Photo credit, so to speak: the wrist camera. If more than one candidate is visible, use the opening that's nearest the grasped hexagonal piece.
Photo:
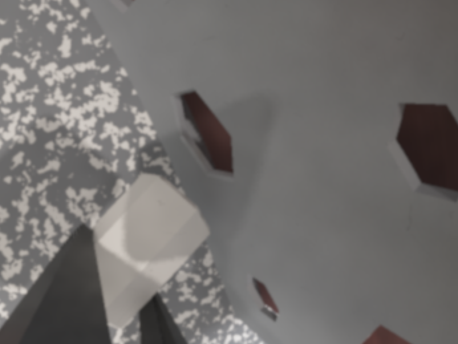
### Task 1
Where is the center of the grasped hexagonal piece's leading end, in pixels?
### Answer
(178, 200)
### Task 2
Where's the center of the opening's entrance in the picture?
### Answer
(201, 136)
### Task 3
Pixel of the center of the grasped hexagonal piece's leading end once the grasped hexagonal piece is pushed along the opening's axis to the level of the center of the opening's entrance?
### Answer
(210, 181)
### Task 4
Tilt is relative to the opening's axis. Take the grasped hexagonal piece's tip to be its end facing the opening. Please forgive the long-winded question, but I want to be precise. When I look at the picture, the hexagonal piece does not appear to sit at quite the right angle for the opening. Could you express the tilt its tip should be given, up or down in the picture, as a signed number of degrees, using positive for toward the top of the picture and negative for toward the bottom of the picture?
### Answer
-17.0°
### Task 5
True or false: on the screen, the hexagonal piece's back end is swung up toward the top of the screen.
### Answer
False
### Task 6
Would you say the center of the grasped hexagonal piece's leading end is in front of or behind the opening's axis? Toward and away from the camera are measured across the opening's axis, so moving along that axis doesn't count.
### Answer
Behind
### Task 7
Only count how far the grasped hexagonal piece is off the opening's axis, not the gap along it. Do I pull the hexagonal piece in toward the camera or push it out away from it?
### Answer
Pull it in toward the camera, 12 mm.
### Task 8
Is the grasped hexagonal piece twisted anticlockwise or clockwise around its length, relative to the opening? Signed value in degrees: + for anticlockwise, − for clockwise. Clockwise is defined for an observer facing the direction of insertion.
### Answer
1.1
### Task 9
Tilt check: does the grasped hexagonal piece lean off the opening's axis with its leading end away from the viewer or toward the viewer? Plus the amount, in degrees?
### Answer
Toward, 3.4°
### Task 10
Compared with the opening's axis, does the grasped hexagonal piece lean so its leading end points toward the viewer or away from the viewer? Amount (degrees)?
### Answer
Toward, 3.4°
